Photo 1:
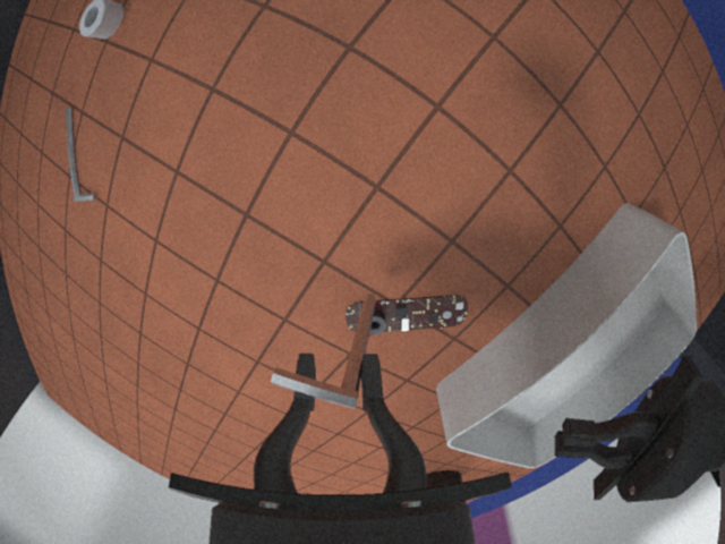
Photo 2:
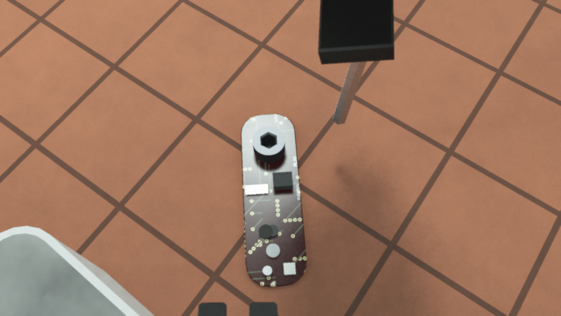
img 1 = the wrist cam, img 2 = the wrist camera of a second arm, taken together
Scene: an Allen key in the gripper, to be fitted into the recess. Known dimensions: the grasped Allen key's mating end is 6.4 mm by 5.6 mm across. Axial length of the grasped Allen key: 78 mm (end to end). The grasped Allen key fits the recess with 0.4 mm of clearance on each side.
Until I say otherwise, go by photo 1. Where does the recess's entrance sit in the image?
[374, 325]
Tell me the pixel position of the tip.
[370, 297]
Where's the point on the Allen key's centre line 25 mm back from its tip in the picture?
[365, 321]
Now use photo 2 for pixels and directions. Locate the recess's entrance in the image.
[268, 140]
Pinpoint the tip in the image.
[338, 119]
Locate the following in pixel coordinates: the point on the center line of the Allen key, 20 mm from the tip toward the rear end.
[348, 90]
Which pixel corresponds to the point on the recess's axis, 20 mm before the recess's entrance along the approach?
[267, 118]
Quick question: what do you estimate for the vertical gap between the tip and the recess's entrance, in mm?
14 mm
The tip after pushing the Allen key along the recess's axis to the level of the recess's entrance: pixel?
[336, 134]
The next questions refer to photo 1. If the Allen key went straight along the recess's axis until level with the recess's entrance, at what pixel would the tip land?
[370, 284]
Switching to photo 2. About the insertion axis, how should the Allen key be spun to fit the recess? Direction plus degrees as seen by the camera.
CCW 18.3°
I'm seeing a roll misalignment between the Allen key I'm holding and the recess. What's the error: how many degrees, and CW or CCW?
18.3° CW
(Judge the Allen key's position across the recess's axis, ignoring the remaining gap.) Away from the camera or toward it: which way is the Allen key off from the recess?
away
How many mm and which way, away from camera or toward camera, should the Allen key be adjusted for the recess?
5 mm toward the camera.
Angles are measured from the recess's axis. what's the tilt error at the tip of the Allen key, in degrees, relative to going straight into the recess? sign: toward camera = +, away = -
+6.6°
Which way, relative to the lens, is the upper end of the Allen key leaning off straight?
Away from the lens
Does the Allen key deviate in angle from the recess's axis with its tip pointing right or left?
left
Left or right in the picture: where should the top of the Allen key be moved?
Left
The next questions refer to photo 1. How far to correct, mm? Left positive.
-2 mm
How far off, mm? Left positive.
2 mm
